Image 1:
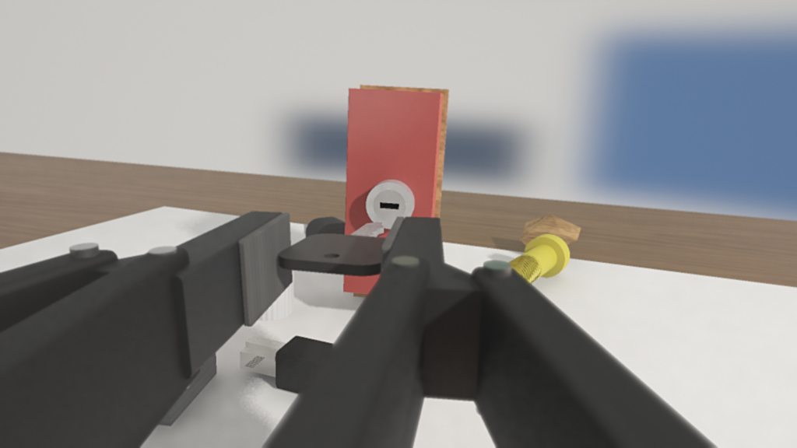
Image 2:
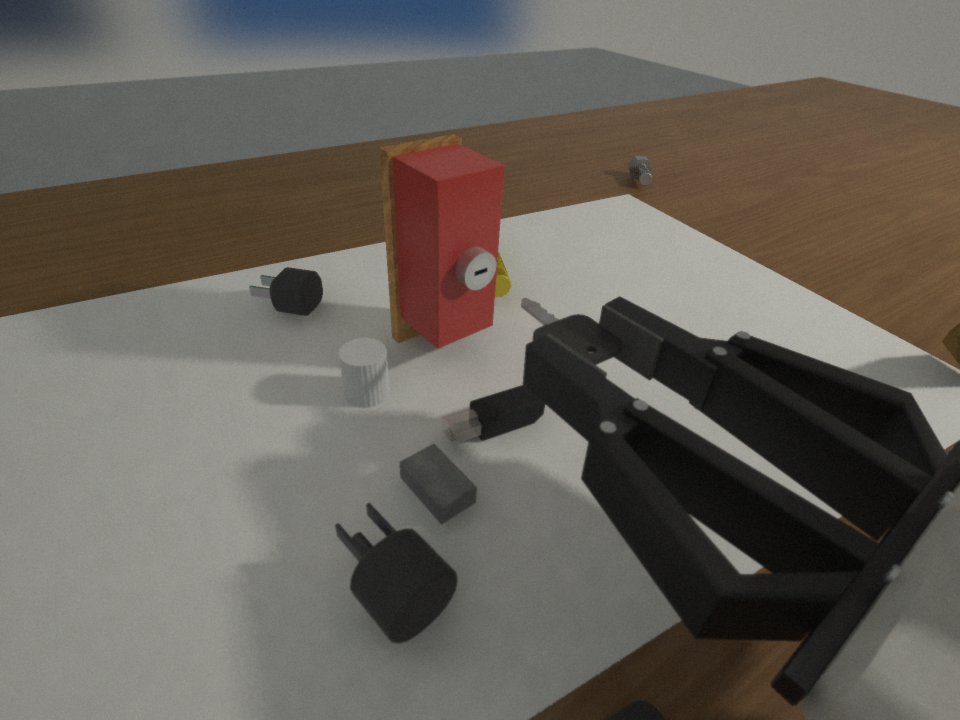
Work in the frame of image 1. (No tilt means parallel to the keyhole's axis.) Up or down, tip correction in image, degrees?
Up 2°
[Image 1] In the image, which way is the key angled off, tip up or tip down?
Tip down
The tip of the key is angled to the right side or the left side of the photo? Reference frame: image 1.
It is angled to the right side.
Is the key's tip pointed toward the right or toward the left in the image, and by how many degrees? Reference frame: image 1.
Toward the right, 7°
